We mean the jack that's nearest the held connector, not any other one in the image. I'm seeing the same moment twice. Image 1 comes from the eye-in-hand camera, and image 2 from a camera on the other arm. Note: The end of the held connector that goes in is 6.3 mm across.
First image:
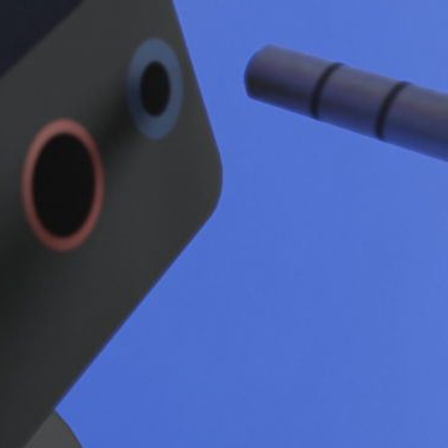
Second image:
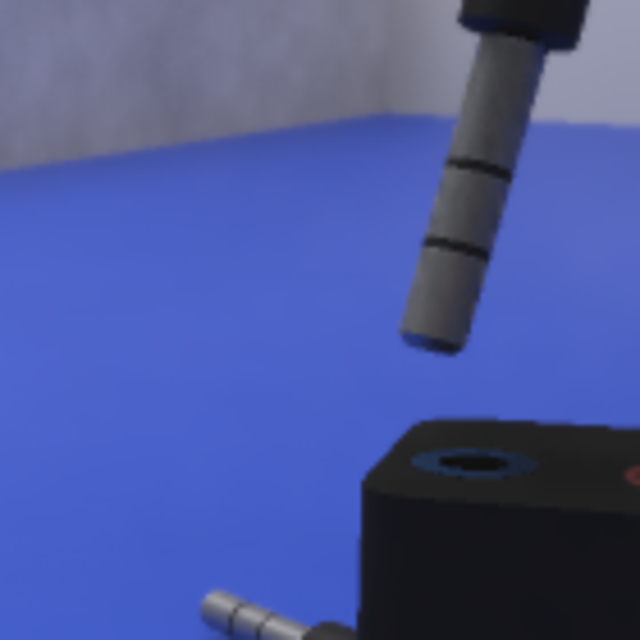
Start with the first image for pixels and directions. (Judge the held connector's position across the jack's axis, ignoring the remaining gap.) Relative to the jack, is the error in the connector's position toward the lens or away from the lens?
Away from the lens
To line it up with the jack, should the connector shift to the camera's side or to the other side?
the camera's side
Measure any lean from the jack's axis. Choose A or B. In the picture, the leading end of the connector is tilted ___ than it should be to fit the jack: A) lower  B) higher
B
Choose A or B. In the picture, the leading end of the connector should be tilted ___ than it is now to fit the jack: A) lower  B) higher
A
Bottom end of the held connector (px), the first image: (255, 69)
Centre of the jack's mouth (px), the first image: (155, 89)
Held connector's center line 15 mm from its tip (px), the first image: (378, 106)
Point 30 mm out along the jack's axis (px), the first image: (418, 66)
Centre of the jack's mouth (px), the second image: (474, 463)
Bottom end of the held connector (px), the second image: (428, 350)
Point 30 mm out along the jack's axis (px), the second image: (488, 136)
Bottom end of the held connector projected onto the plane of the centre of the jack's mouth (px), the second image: (424, 457)
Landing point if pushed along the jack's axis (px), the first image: (176, 76)
